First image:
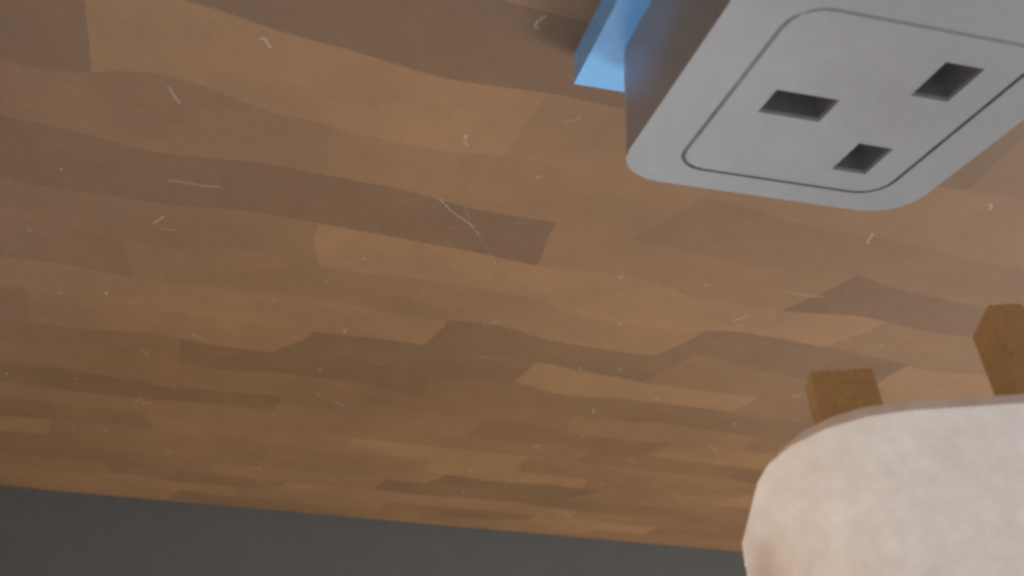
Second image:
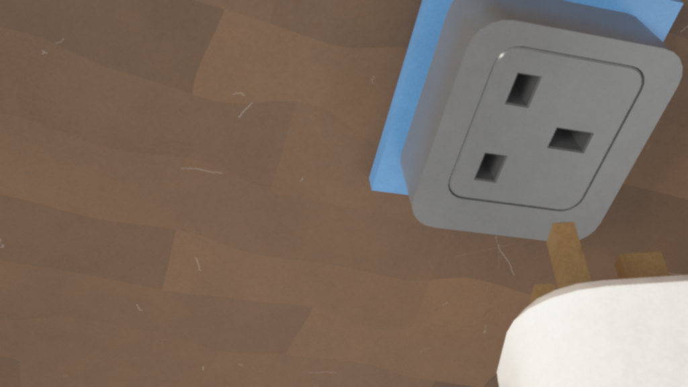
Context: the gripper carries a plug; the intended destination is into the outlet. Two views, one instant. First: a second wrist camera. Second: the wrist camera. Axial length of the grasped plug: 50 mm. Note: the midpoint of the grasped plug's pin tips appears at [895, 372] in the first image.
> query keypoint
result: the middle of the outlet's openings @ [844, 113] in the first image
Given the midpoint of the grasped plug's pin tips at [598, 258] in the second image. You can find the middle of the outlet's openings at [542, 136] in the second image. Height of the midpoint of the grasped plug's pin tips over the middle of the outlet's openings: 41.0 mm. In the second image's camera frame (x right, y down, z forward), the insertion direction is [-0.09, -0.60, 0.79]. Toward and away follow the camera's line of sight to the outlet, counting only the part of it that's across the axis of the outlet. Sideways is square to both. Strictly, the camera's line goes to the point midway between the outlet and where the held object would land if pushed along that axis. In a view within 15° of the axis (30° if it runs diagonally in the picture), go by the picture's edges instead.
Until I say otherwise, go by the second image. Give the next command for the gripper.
Swing the plug's tail end 11° right and 11° towards the camera, pivoting on its leading end. Roll it 18° clockwise, as seen from its tail end. Move the plug 2.8 mm right and 1.2 mm towards the camera. Then push it straight in.
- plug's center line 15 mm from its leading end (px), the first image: [928, 476]
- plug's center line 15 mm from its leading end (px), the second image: [619, 327]
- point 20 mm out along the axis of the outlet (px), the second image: [571, 185]
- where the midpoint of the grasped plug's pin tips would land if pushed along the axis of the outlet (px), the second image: [534, 145]
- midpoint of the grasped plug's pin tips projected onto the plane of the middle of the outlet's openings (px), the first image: [861, 104]
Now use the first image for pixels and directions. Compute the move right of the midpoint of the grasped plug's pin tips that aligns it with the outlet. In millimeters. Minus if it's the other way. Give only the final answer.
-2.4
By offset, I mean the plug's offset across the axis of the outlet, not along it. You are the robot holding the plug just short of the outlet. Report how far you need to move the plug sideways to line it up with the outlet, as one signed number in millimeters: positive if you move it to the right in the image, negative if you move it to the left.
-2.4 mm
